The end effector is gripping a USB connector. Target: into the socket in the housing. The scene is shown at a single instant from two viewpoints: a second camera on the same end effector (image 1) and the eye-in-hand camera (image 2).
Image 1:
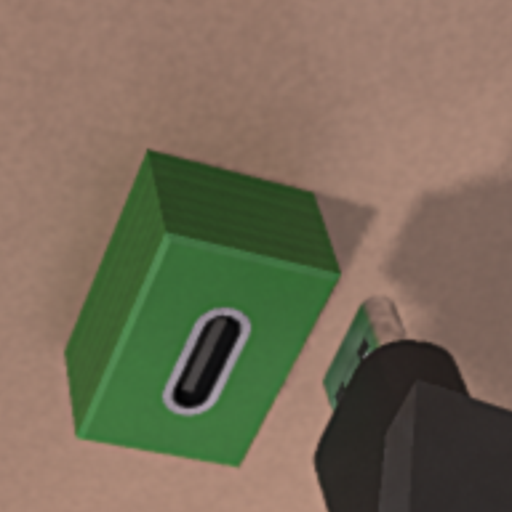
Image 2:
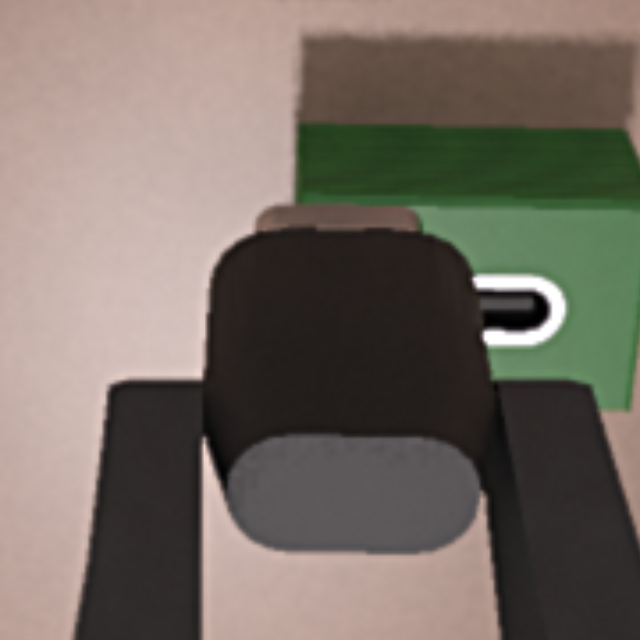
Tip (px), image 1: (357, 343)
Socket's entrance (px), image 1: (206, 362)
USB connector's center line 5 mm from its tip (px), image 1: (375, 392)
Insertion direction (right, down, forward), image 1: [-0.18, -0.70, 0.69]
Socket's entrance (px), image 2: (471, 309)
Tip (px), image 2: (338, 226)
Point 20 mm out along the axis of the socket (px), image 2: (518, 513)
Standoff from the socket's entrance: 4.8 mm
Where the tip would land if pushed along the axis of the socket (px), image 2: (333, 186)
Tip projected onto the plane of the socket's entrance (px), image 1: (342, 297)
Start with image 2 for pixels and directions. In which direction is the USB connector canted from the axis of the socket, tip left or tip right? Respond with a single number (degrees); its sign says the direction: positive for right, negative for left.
2
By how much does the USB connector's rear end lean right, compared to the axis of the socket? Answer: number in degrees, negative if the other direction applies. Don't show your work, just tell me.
-2
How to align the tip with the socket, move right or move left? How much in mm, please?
Right, 5.9 mm
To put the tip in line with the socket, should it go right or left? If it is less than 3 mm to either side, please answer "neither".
Right
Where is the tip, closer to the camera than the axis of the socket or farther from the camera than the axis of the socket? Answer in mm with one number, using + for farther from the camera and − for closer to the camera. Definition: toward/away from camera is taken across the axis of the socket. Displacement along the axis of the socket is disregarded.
-8.5
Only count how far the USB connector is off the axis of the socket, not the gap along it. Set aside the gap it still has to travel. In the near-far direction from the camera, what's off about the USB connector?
It's too near the camera.
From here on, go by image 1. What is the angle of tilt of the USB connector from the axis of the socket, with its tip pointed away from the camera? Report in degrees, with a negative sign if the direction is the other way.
1
